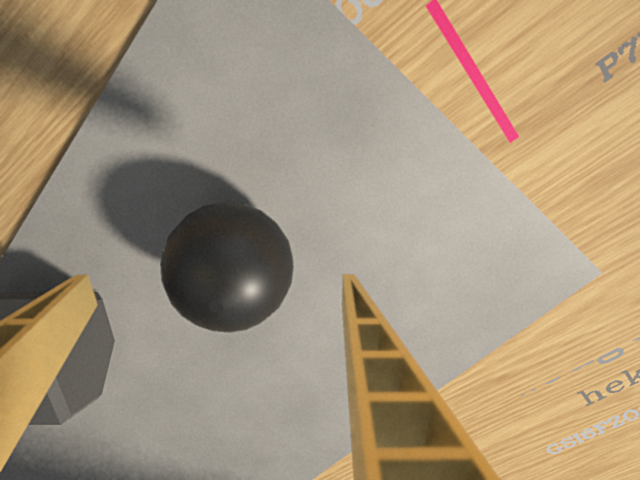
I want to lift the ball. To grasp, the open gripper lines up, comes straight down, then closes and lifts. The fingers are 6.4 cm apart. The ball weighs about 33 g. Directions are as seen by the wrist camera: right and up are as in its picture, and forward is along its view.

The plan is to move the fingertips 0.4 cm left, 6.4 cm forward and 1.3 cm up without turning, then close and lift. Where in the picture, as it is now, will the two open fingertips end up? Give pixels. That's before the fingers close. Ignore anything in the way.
[166, 239] and [324, 239]

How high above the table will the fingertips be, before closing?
0.5 cm

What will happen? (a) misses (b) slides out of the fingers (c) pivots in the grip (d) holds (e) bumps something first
d

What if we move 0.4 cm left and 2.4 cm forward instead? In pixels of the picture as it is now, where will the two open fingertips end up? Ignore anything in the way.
[119, 281] and [324, 280]
